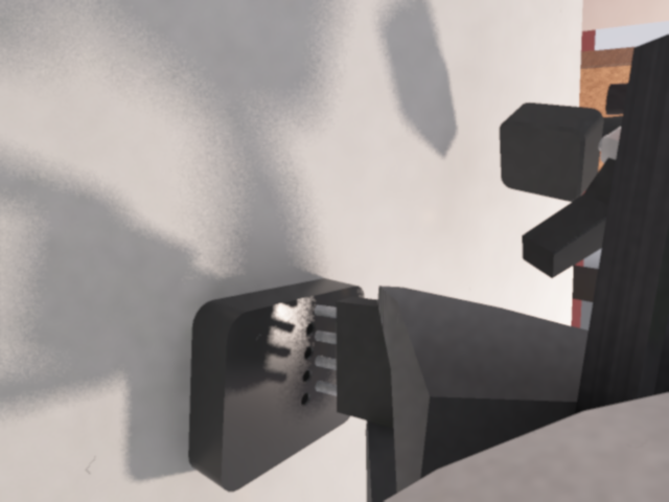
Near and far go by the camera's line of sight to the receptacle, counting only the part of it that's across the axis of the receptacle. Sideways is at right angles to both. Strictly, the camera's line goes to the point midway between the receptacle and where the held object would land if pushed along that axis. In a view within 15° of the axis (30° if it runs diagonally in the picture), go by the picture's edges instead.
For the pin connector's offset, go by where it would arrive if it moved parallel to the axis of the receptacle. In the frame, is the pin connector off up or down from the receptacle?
up

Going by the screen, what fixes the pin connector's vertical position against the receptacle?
Bring it lower

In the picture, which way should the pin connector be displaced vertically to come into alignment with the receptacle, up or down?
Down

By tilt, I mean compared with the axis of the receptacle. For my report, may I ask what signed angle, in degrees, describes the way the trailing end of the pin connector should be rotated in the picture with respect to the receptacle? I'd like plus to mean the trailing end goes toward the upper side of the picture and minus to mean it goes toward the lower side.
-6.6°

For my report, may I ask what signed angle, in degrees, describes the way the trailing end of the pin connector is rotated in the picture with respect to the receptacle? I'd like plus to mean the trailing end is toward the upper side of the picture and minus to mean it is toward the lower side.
+6.6°

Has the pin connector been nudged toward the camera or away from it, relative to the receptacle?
Toward it

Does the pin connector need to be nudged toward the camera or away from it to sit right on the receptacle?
Away from it

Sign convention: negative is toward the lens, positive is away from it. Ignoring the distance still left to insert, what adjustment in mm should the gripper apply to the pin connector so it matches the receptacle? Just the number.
6.3
